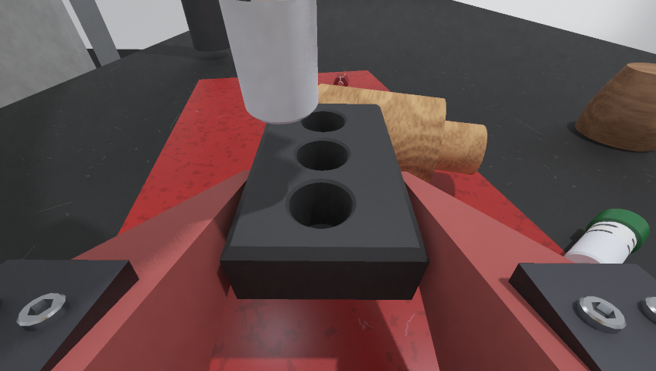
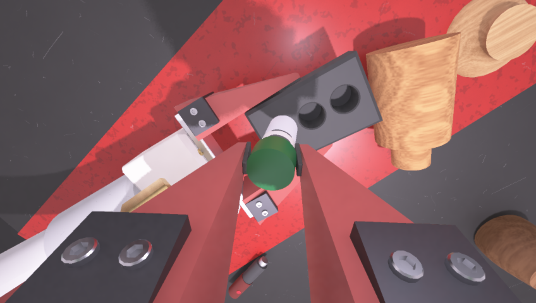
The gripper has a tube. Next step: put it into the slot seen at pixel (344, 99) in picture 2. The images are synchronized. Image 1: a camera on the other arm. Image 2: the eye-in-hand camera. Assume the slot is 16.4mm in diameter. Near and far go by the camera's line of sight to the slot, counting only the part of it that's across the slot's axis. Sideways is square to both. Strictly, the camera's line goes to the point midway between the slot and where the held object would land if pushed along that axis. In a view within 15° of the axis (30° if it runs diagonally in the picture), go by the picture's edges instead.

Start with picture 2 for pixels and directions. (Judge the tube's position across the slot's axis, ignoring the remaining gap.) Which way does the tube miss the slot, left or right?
left
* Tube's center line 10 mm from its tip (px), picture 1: [276, 57]

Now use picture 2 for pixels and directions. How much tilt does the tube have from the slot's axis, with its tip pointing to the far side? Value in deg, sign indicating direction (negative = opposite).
0

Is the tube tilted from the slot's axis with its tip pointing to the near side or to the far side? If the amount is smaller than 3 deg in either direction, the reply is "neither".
neither
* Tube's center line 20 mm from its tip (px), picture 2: [278, 144]
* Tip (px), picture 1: [282, 105]
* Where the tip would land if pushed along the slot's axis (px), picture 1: [291, 185]
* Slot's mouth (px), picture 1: [323, 119]
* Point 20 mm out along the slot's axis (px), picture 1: [323, 63]
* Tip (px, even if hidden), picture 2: [283, 128]
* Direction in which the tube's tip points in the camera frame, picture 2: [0.18, -0.46, 0.87]
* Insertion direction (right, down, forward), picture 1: [-0.01, 0.74, 0.67]

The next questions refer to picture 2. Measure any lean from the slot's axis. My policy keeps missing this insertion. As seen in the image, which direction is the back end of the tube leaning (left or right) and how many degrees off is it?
Left, 6 degrees

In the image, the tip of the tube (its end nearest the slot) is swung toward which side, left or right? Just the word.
right
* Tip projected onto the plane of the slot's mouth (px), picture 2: [283, 116]

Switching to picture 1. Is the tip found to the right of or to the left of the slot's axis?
Left

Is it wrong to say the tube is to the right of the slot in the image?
Yes
